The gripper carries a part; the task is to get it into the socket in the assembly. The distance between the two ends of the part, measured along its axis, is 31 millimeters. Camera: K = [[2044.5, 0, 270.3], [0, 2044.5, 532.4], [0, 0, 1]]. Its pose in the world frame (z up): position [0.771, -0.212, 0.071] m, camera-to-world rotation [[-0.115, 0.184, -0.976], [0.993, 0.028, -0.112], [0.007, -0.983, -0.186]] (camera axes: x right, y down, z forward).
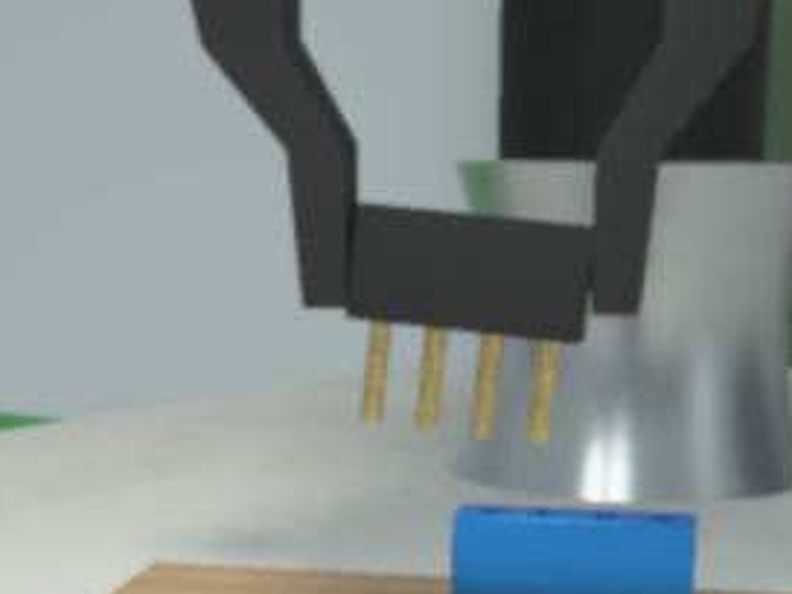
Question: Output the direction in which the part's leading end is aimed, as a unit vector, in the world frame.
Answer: [0.04, -0.09, -0.99]

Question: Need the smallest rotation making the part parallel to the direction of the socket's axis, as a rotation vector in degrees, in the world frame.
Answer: [5, 3, 0]

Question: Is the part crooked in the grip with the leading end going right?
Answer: no

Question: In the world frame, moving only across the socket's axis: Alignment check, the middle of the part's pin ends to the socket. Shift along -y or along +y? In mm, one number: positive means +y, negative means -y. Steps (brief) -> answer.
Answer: Move right ≈ 17.5 mm, along [0.01, 1.00, 0.00]
Move to the far side ≈ -2.3 mm, along [-1.00, 0.01, 0.00]
y: 17.5 × 1.0 + -2.3 × 0.01 = 17.5 mm
Final answer: +17.5

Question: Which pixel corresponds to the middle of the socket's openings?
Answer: (575, 513)

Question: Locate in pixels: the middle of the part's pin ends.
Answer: (453, 431)

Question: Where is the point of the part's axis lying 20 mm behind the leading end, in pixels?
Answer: (469, 290)

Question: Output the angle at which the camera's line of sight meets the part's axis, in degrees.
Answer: 85

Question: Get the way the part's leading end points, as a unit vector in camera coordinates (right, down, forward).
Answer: [-0.10, 0.98, 0.15]

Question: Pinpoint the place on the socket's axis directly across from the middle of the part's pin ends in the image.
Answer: (577, 436)

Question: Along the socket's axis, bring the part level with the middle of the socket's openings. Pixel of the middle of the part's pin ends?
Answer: (451, 507)

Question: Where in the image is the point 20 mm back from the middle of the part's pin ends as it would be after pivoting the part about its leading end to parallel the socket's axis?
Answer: (456, 290)
